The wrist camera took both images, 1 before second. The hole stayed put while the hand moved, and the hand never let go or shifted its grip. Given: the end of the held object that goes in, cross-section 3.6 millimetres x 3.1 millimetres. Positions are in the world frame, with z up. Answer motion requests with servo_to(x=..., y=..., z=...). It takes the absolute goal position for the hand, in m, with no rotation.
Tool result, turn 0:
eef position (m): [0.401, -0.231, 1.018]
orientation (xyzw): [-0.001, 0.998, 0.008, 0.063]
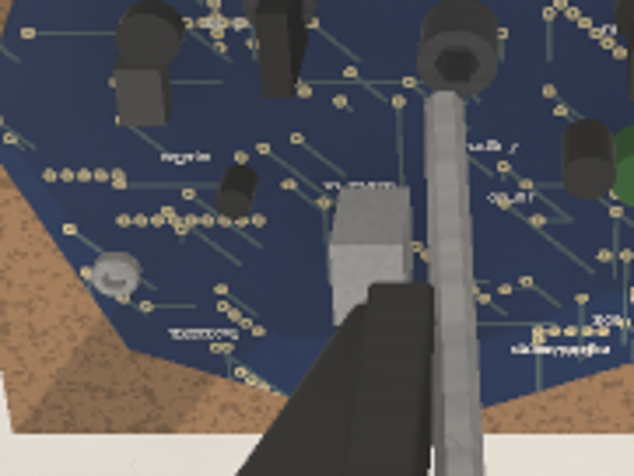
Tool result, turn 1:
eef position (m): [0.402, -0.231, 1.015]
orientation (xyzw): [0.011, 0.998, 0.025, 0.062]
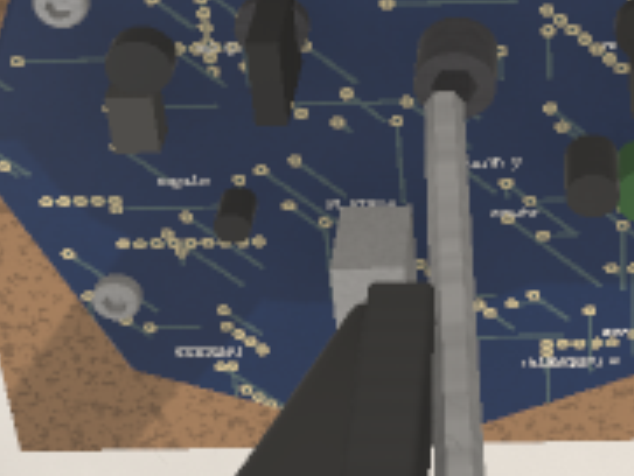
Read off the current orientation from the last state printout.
[0.011, 0.998, 0.025, 0.062]
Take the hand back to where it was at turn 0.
servo_to(x=0.401, y=-0.231, z=1.018)
